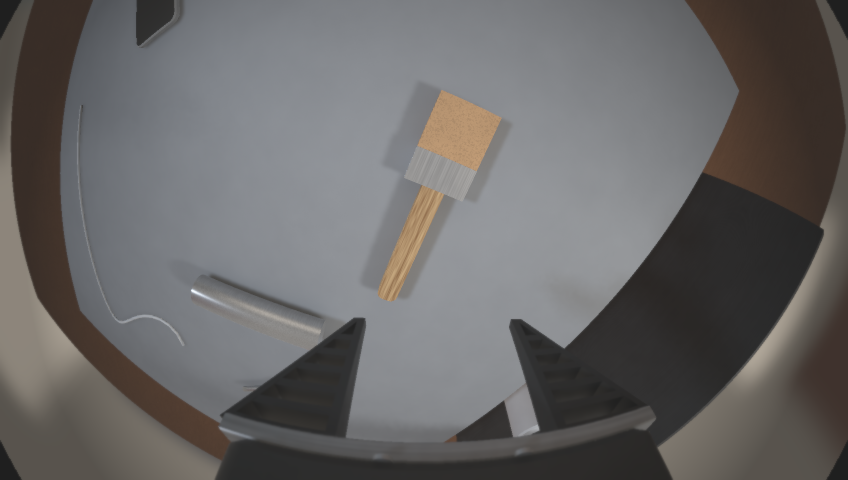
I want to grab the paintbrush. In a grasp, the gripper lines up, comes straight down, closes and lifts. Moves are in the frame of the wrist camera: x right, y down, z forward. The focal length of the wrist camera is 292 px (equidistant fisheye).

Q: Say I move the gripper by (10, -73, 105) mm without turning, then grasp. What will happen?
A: It's held firmly, and lifts cleanly.
